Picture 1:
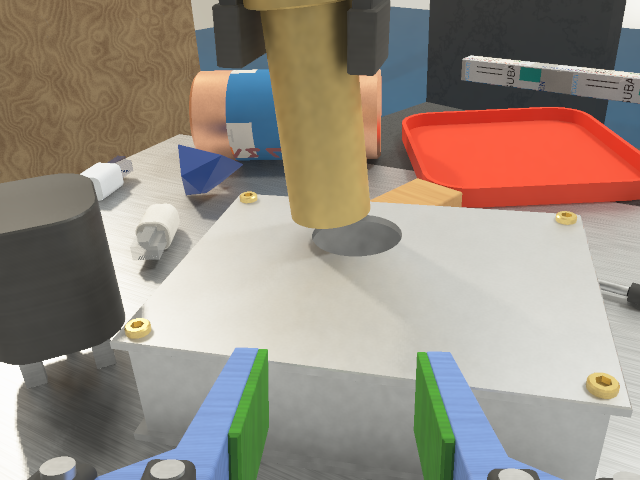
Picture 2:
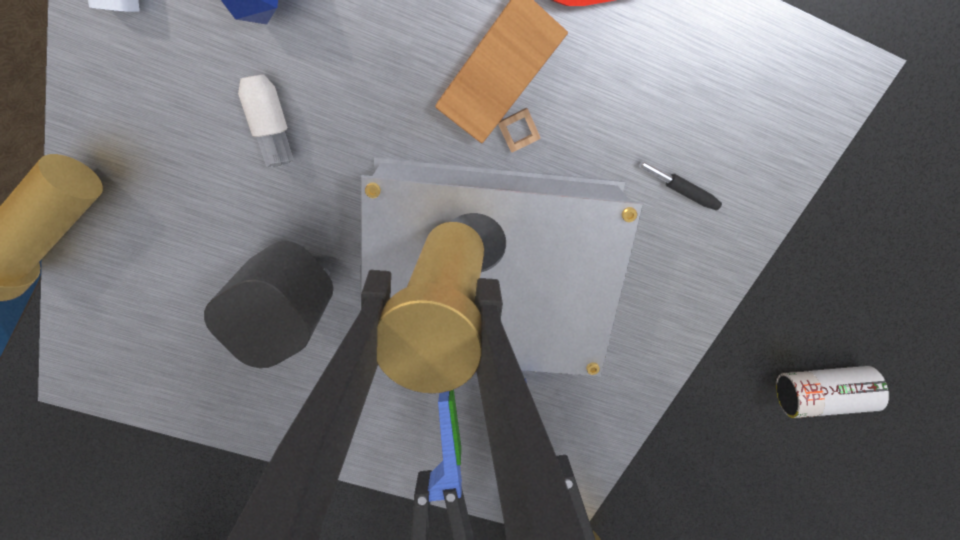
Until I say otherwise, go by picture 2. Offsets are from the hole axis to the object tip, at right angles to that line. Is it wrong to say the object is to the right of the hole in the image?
Yes
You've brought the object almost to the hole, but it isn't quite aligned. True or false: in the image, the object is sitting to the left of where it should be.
True
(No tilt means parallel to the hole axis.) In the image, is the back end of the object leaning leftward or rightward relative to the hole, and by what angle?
Leftward, 4.1°
